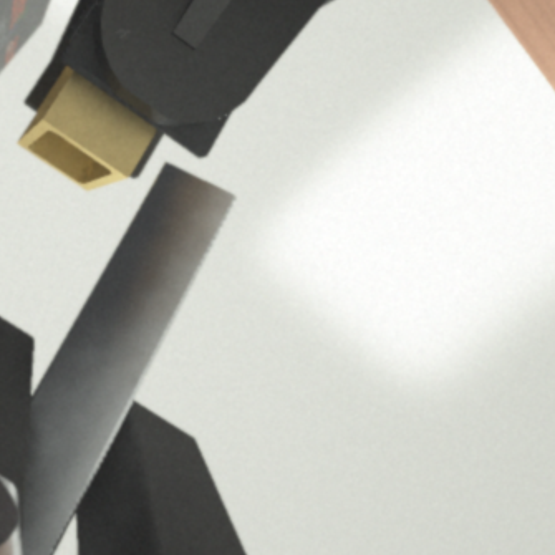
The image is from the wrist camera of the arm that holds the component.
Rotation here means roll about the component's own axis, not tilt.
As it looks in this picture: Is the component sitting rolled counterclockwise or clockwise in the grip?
Counterclockwise

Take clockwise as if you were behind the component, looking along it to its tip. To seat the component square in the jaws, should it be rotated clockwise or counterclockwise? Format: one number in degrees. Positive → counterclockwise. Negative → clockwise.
-23

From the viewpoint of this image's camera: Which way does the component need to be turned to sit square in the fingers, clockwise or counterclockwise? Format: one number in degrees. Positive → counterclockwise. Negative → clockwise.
-23
